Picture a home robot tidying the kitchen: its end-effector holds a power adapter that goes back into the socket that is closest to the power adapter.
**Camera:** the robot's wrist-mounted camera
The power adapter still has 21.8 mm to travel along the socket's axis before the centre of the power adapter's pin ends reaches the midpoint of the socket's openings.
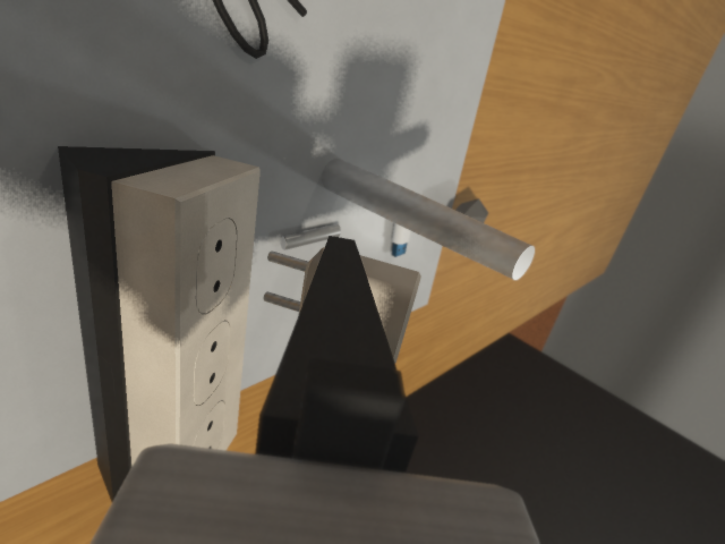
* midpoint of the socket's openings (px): (217, 266)
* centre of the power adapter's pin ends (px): (267, 276)
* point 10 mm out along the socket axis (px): (239, 272)
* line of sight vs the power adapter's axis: 70°
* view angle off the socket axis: 65°
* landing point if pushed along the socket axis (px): (218, 262)
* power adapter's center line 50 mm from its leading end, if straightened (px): (384, 309)

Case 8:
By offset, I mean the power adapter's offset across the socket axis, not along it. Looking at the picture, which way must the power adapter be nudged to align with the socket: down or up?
Down

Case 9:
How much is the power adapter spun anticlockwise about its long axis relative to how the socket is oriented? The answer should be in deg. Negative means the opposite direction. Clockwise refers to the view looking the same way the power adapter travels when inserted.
0

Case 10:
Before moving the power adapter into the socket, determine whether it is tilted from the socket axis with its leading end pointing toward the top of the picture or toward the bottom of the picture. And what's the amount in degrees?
up, 1°
